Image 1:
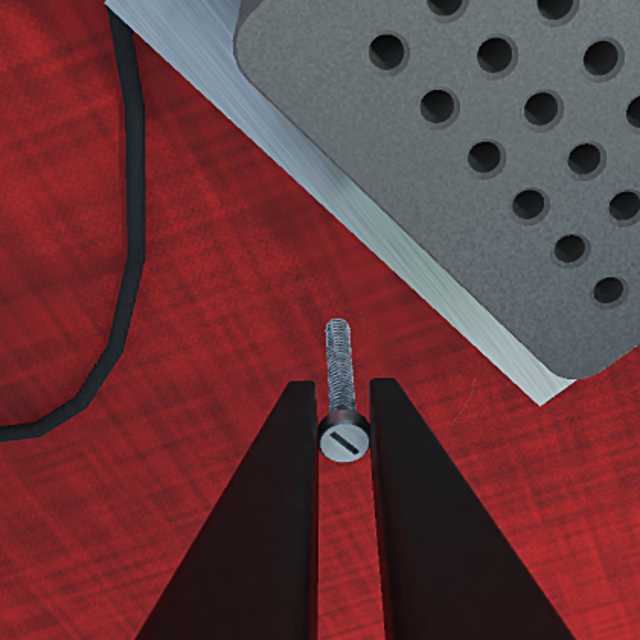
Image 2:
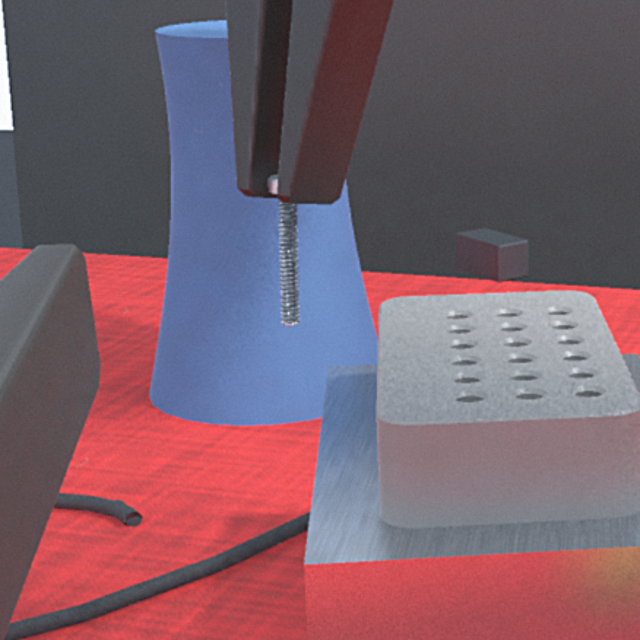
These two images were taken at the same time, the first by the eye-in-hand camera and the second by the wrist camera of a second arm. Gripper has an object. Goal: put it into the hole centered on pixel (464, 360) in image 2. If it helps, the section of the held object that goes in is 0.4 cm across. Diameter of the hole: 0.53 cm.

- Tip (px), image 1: [337, 327]
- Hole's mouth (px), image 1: [529, 206]
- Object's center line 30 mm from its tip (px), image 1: [344, 439]
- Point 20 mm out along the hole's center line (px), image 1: [552, 267]
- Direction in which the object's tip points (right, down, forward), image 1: [-0.09, -0.57, 0.82]
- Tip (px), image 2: [290, 323]
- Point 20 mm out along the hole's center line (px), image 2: [462, 266]
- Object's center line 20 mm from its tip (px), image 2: [288, 229]
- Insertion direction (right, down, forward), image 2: [0.01, 0.97, 0.23]
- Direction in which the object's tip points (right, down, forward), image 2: [-0.02, 0.97, 0.22]
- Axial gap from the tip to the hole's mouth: 7 mm
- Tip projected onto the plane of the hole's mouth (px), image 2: [292, 355]
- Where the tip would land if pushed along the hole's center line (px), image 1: [336, 305]

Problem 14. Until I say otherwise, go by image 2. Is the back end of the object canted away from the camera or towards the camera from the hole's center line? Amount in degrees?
0 degrees

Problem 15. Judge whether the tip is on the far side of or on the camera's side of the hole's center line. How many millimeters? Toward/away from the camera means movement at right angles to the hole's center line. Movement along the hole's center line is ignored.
Far side, 9 mm

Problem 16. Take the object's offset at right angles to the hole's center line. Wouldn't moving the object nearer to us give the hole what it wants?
Yes

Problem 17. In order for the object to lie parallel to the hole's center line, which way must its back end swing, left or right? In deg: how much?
Left, 1 degree

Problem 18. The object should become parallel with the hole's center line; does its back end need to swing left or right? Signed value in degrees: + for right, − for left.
-1

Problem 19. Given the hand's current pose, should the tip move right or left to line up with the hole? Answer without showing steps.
Right

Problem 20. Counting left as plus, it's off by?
35 mm

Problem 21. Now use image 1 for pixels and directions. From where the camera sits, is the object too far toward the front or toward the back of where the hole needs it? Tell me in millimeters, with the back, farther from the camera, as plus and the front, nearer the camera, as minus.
+12 mm

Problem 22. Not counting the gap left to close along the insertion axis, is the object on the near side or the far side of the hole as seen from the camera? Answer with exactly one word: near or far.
far

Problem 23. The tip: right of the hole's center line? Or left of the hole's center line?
Left

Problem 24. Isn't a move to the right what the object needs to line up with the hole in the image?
Yes
